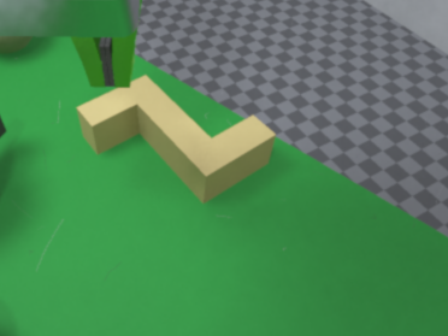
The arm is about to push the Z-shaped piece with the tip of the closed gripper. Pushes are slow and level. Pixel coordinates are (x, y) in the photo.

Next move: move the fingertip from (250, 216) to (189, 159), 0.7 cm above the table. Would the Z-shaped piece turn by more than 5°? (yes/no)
no
